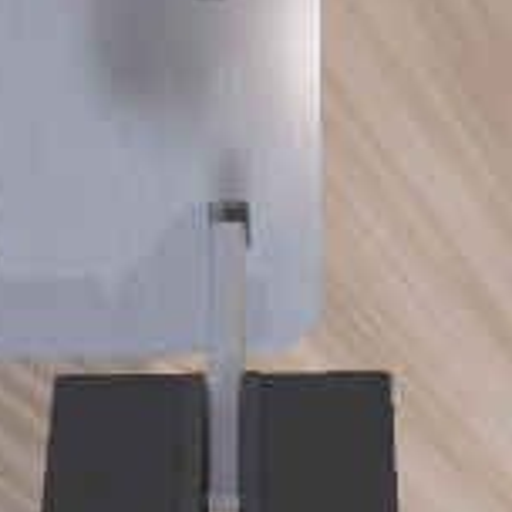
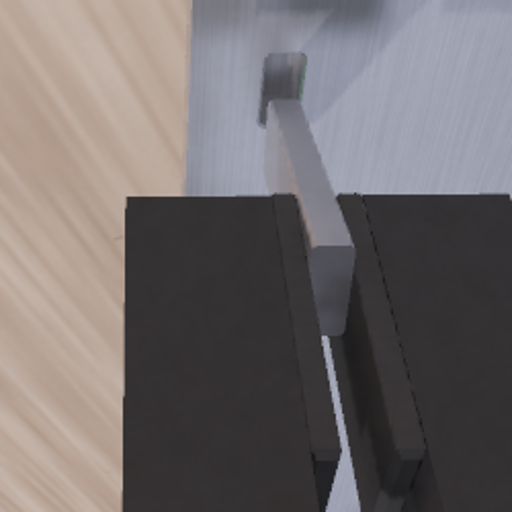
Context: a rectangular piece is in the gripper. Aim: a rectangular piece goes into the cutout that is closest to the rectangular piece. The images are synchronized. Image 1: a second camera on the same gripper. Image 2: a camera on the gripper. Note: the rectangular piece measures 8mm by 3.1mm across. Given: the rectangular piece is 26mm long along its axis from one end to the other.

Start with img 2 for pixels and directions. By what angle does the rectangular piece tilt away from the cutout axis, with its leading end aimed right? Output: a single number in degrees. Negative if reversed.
-3
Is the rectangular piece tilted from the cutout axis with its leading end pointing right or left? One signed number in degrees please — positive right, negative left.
-3
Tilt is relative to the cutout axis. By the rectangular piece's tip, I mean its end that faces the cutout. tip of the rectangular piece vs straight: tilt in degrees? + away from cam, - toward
+12°
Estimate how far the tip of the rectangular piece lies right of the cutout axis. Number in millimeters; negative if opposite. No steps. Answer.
-0.8
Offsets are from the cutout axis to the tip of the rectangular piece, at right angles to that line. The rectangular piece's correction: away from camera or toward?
Toward the camera.
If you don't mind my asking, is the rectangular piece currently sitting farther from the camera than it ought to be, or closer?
farther
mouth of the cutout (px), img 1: [230, 227]
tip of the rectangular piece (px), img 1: [228, 238]
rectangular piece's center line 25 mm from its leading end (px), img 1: [226, 495]
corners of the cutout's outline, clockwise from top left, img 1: [209, 202], [246, 201], [250, 251], [214, 252]
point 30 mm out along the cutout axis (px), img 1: [223, 505]
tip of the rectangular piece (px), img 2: [281, 138]
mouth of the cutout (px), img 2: [281, 91]
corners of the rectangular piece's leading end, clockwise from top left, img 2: [268, 99], [301, 99], [294, 175], [262, 175]
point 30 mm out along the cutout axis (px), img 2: [326, 329]
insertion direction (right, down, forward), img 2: [0.00, -0.71, 0.70]
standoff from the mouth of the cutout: 3.4 mm
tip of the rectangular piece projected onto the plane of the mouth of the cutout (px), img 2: [277, 116]
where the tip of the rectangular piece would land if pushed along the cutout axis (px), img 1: [229, 209]
